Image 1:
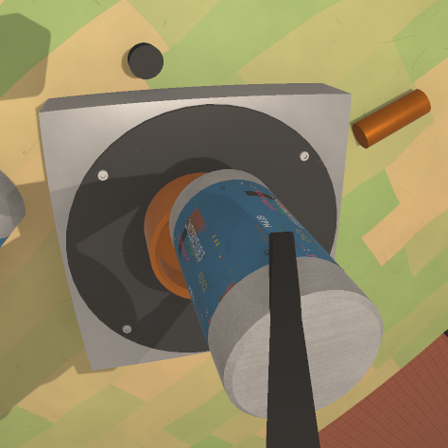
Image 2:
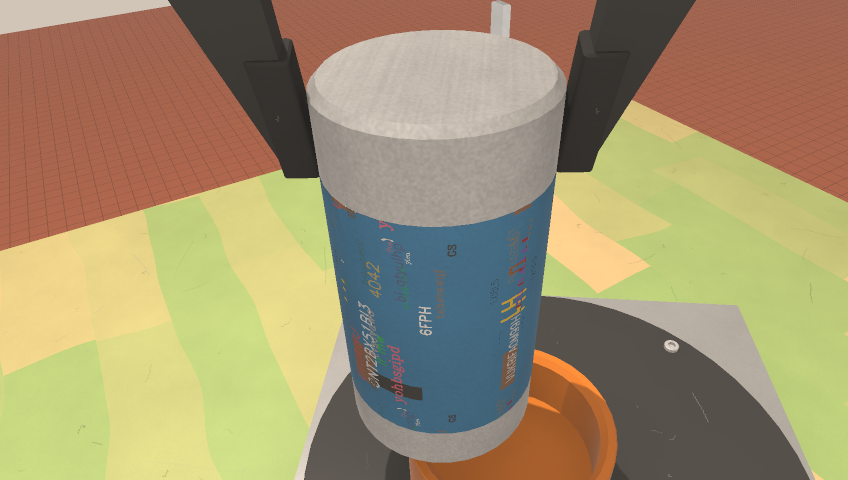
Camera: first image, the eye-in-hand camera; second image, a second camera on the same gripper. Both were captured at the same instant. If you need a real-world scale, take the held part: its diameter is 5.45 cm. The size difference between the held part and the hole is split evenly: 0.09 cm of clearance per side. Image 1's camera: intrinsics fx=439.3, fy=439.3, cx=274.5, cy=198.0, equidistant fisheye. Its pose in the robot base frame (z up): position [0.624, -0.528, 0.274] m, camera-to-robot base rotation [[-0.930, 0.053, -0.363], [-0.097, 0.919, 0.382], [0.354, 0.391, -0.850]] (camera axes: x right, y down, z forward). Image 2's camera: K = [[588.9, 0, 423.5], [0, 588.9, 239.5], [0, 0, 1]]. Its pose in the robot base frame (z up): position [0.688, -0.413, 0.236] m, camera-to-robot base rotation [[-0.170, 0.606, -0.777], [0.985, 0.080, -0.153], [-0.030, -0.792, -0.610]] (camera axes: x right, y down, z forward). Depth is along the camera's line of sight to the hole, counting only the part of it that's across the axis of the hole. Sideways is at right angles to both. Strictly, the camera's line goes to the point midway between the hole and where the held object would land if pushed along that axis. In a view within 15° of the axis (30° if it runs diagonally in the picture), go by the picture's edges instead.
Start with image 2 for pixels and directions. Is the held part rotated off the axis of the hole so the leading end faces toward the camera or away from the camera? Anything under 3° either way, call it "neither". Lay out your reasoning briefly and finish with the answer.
Leading end at [441, 388]
50 mm back along its center line: [439, 268]
If it were straight, that would be at [439, 268]
The difference has a component of 0.0 px away from the camera
At about 2.45 px/mm, that's 0.0 / 2.45 = 0.0 mm
Its rear end leans asin(0.0 / 50) = 0° that way
Answer: neither
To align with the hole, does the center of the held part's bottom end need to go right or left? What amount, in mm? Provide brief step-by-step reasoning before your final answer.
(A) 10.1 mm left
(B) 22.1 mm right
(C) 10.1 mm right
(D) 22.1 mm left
Leading end at [441, 388], hole at [510, 422]
Gap along the axis ≈ 8.4 mm
Pushed straight in, it lands at [441, 404]
Its miss has a component of 68.9 px left
Scale that way ≈ 3.12 px/mm
Offset = 68.9 / 3.12 = 22.1 mm
Answer: B
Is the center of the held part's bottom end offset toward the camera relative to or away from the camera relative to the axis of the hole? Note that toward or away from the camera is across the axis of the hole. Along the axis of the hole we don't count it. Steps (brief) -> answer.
Image 2: leading end at [441, 388], hole at [510, 422]
Image 1: leading end at [222, 219], hole at [210, 250]
Let g be the gap along the axis, d the offset away from image 2's camera, and s the offset to the right in image 2
s ≈ -22.1 mm
In image 2 it looks 7.1 mm out along the axis: 0.58 g + 0.81 d + 0.08 s = 7.1
In image 1 it looks 11.9 mm across the axis (right is positive): 0.94 d - 0.33 s = 11.9
Solving: g = 8.4 mm, d = 4.9 mm
Answer: away
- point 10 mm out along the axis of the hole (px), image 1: [215, 260]
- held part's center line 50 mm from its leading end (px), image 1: [254, 273]
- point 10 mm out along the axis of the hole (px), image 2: [512, 402]
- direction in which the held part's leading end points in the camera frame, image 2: [0.03, 0.79, 0.61]
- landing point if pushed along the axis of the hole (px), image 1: [218, 212]
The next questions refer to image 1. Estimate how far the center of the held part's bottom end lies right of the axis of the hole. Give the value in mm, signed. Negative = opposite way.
12.8
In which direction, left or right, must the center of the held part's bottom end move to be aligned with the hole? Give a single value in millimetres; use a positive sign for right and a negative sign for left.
-12.8
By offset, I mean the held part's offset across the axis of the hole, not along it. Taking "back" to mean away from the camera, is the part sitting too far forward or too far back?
too far forward
